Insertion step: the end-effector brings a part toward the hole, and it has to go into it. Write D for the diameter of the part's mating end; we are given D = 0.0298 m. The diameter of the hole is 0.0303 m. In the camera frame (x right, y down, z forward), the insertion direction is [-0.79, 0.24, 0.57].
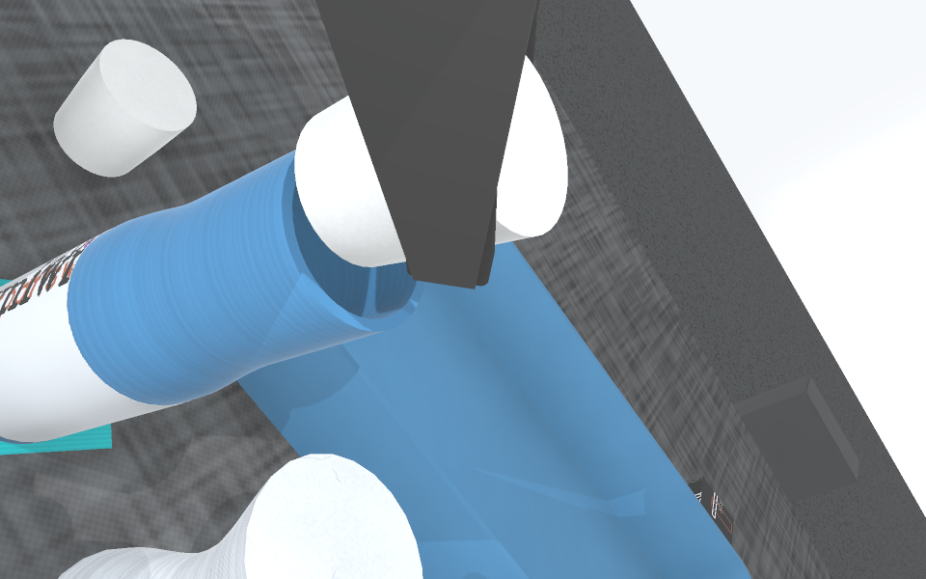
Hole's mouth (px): (360, 233)
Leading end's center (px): (357, 187)
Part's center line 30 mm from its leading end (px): (502, 134)
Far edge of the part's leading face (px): (403, 170)
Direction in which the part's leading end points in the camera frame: [-0.79, 0.19, 0.58]
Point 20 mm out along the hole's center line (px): (451, 197)
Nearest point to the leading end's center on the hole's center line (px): (373, 227)
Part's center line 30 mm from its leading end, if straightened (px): (501, 124)
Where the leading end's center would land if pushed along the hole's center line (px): (344, 193)
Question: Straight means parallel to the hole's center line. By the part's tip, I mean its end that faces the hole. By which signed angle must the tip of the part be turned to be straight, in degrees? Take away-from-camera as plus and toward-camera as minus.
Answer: -1.5°
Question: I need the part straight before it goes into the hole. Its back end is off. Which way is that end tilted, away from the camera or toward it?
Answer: Toward the camera.
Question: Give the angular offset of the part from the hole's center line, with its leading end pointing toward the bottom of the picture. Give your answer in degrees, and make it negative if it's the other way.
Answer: -2.7
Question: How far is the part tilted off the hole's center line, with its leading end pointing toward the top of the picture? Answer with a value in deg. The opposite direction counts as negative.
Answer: +2.7
